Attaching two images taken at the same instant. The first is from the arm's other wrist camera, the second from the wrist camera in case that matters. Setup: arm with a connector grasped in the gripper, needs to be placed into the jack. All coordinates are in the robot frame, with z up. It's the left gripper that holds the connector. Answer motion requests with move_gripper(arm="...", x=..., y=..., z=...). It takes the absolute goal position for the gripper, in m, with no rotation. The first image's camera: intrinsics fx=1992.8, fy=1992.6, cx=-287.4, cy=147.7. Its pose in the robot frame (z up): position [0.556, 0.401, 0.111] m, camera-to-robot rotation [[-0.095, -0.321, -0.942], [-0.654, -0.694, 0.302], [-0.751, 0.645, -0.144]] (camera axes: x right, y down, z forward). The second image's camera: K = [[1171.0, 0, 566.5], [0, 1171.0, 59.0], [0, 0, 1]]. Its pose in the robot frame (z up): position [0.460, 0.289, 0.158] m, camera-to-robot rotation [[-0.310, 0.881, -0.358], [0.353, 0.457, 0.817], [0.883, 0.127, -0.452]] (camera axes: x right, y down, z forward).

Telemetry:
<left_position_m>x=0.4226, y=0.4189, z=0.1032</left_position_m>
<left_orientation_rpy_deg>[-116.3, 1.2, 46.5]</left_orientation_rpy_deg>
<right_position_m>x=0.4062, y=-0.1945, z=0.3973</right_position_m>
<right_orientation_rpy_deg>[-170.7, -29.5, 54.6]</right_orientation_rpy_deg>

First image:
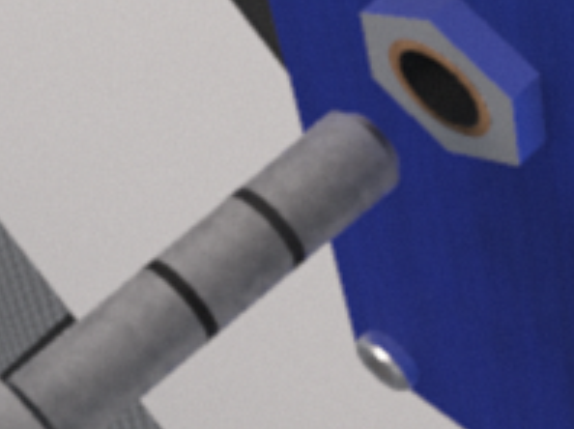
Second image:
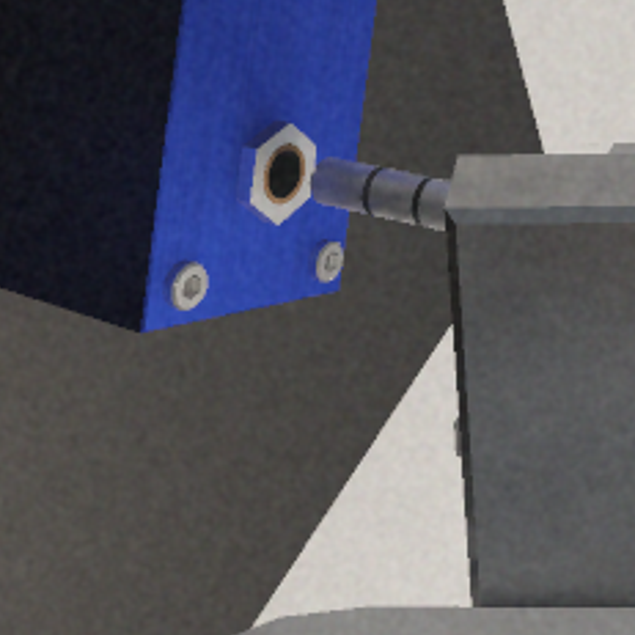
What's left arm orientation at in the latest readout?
[-116.3, 1.2, 46.5]
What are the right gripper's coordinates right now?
x=0.4062, y=-0.1945, z=0.3973
